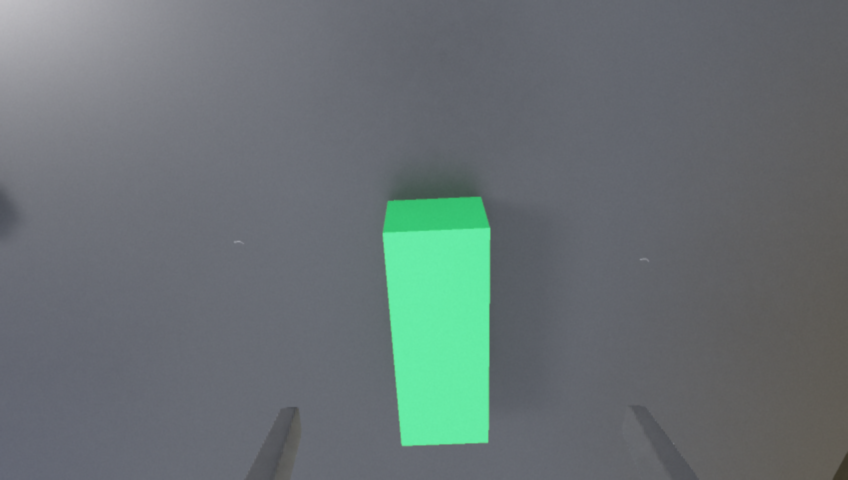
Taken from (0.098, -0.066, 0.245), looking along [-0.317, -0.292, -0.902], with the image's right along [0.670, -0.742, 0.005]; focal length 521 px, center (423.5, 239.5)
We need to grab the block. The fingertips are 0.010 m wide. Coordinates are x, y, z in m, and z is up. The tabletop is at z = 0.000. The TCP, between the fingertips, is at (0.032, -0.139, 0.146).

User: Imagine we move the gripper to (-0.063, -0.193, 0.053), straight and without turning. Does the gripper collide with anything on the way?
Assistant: No

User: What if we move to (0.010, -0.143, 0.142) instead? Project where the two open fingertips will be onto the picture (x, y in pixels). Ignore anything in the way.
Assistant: (269, 459) and (566, 458)

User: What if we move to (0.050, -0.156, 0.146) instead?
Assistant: (397, 413) and (722, 411)

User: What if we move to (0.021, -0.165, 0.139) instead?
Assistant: (356, 469) and (641, 467)
